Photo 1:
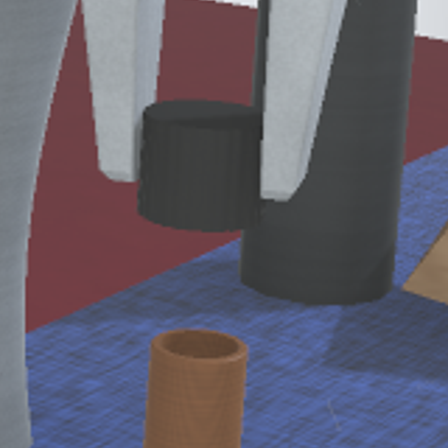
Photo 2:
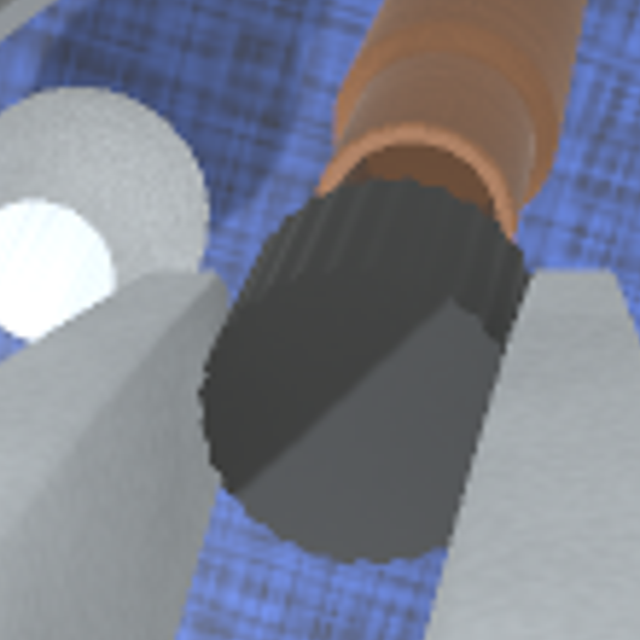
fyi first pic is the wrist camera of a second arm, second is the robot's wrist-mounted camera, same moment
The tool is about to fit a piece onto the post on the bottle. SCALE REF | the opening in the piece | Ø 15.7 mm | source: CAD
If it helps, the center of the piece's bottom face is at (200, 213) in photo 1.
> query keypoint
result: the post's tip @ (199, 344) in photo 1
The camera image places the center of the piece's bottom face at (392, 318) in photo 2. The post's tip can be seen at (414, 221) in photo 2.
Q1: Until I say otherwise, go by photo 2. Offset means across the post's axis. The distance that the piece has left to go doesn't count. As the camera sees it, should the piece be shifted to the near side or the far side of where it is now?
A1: the far side
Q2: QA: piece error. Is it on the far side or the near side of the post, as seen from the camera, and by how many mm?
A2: Near side, 1.3 mm
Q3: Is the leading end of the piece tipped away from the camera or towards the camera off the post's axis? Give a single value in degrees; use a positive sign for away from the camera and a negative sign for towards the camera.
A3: 0
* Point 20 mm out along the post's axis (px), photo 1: (209, 216)
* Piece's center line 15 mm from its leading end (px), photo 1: (207, 115)
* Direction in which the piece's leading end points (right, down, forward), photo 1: [-0.08, 0.99, 0.14]
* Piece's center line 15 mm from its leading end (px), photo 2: (360, 418)
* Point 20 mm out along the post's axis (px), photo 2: (377, 330)
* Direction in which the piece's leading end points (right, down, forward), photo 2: [0.00, -0.42, 0.91]
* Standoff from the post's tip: 20.5 mm
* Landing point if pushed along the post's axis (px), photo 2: (428, 208)
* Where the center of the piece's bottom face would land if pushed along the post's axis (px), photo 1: (190, 345)
